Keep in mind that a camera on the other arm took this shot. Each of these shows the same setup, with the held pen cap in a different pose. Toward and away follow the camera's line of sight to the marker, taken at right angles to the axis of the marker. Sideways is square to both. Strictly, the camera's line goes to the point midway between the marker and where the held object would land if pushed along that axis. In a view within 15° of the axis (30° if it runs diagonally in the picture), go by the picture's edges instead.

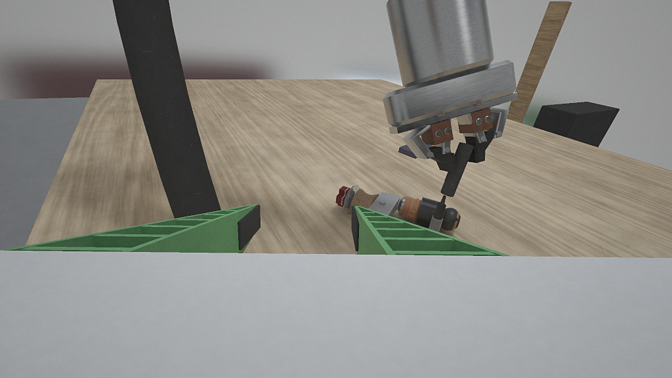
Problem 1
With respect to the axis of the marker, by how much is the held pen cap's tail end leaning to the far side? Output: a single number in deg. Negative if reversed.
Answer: 10

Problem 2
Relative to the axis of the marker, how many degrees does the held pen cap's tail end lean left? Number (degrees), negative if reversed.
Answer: -3

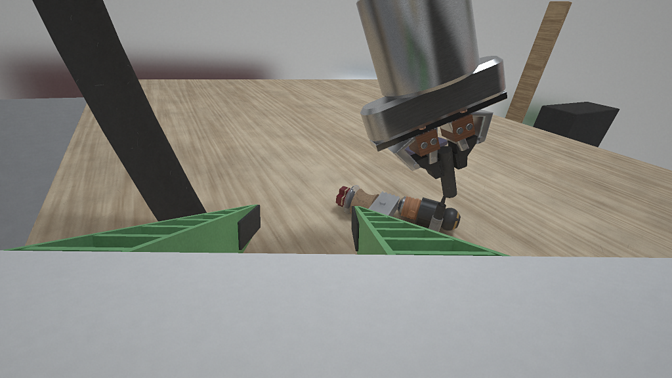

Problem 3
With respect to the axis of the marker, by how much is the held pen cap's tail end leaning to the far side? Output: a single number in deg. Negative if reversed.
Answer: -16

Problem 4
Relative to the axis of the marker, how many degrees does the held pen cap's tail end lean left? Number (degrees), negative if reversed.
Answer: 19

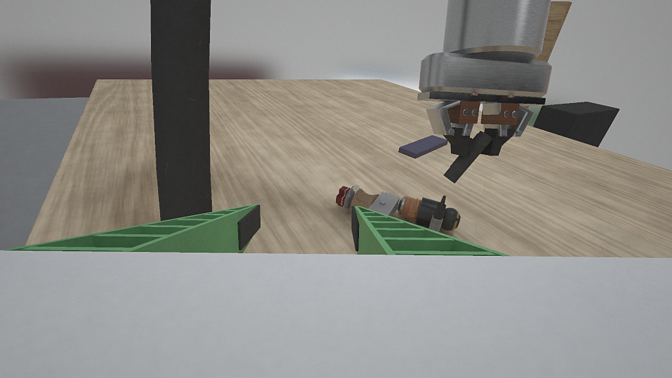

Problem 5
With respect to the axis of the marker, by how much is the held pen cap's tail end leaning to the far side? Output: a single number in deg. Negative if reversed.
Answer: 23

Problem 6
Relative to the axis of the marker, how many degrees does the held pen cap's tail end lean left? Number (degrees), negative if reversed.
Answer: -22

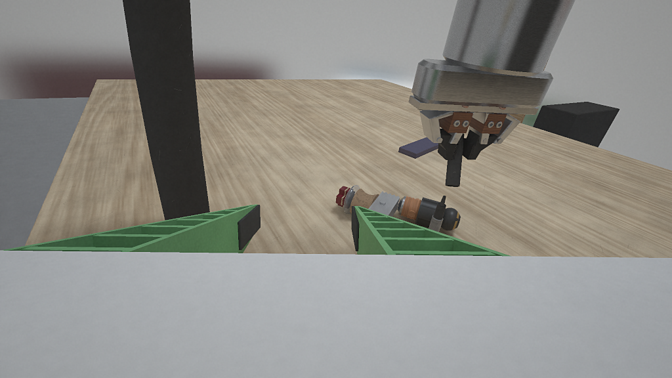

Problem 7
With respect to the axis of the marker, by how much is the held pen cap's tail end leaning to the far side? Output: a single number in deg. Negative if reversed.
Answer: 32

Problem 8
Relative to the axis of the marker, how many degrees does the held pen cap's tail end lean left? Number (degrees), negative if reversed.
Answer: 12

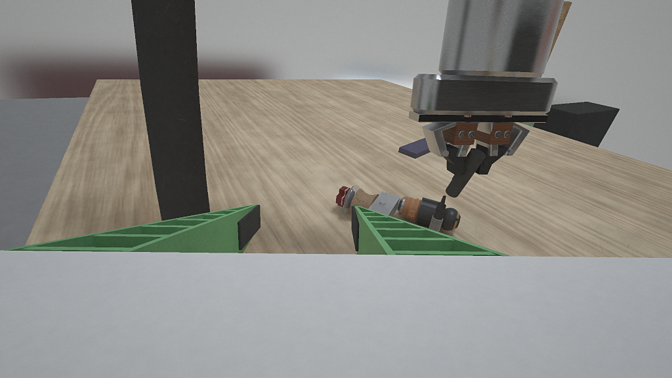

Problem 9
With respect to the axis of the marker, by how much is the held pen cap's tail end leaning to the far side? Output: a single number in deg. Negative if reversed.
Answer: -14

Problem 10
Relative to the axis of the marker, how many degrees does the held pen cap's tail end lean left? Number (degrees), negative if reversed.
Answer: -12

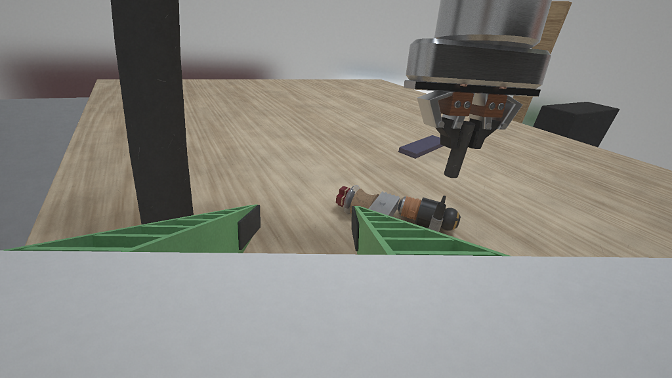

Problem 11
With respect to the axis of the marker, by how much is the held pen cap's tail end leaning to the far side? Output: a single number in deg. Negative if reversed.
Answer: 0

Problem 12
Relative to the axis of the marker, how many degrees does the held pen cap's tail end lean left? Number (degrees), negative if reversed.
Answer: 0

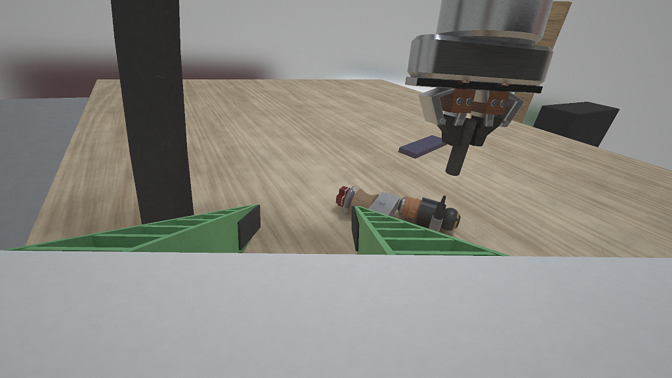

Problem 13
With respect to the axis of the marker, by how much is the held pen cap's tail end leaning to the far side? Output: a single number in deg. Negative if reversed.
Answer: 0

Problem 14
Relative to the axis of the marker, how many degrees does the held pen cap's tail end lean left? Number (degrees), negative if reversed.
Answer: 0

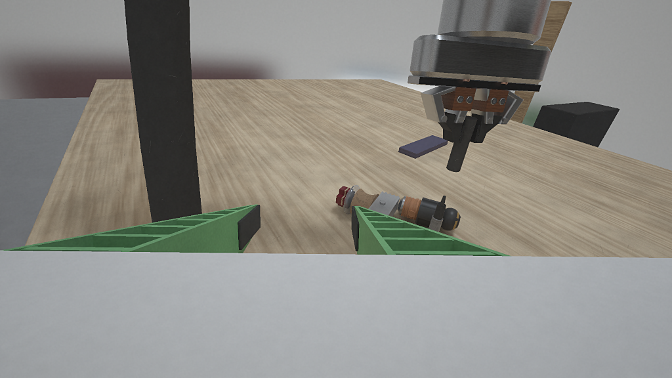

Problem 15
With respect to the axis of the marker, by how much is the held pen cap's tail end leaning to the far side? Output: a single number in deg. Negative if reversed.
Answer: 0

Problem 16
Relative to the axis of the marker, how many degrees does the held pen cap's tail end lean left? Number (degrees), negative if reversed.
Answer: 0
